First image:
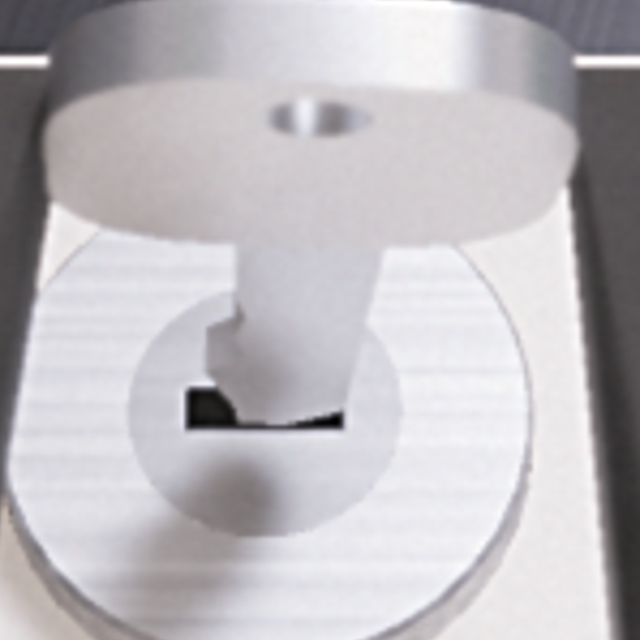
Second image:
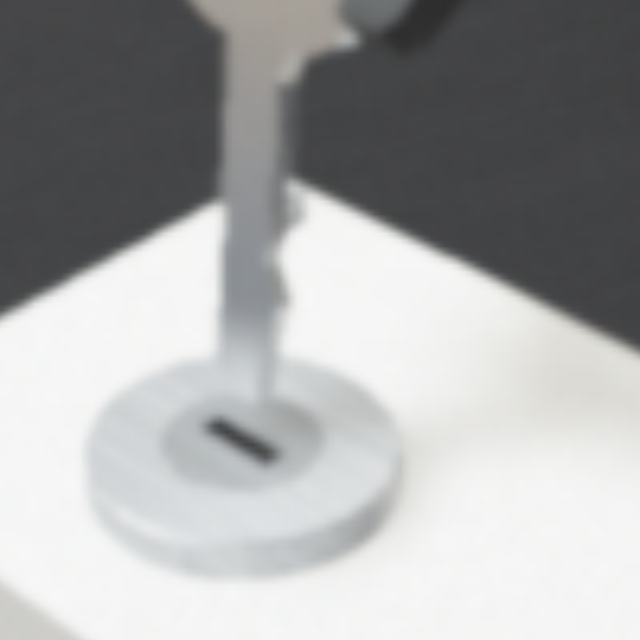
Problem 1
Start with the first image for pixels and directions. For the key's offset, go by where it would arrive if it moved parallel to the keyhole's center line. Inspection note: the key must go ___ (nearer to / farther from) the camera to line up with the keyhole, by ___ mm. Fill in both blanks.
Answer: Farther from, 1.4 mm
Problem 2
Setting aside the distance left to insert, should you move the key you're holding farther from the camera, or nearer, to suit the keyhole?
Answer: Farther
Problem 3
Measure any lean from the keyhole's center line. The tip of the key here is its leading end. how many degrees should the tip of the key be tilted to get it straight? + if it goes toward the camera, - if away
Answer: +10°
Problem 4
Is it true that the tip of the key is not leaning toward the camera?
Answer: Yes
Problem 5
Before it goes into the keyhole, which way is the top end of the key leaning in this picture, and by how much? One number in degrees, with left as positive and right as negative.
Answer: -3°
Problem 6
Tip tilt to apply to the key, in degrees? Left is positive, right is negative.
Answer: -3°
